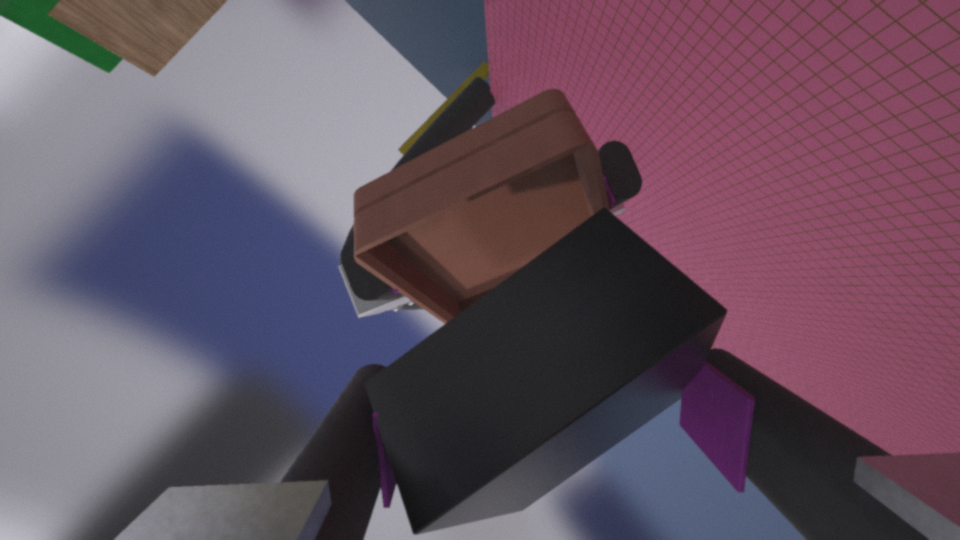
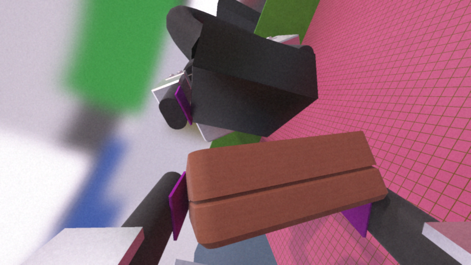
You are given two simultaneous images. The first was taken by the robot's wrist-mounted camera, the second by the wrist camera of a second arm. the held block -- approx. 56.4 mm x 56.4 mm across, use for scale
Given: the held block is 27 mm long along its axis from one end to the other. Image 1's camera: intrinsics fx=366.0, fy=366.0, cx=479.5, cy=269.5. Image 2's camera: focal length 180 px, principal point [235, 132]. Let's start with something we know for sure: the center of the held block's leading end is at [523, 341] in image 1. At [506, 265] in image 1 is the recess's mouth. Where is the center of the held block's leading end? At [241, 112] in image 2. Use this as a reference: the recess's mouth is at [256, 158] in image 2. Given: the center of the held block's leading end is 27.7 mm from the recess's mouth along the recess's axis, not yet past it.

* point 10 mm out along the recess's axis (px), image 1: [514, 292]
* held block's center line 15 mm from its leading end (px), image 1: [559, 392]
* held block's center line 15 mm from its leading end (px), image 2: [243, 90]
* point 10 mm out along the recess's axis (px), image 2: [252, 139]
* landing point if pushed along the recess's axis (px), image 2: [251, 161]
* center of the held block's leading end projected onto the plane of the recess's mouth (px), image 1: [498, 254]
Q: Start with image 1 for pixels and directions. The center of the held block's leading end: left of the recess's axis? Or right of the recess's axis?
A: left
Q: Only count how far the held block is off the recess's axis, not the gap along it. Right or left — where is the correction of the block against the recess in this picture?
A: Right
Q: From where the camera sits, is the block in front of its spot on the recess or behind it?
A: in front
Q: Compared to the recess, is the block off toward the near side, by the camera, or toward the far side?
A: Toward the near side, 6.8 mm.
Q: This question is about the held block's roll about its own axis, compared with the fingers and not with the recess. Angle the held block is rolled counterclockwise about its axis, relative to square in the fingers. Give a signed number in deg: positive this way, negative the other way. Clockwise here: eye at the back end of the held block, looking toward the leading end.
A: +23
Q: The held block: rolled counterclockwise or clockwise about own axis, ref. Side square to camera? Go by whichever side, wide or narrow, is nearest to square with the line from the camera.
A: counterclockwise
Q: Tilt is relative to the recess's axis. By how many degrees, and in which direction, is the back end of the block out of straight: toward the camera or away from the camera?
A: 4°, toward the camera
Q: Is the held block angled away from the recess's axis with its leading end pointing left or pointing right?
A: left
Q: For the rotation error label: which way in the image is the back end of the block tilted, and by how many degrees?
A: Right, 17°
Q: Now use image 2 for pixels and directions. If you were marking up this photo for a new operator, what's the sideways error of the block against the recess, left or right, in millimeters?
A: Left, 2.7 mm
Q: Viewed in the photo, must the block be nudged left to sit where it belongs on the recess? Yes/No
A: No
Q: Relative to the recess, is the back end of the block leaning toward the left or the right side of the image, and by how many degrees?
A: Toward the right side, 16 degrees
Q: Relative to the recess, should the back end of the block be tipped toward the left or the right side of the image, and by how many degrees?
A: Toward the left side, 16 degrees
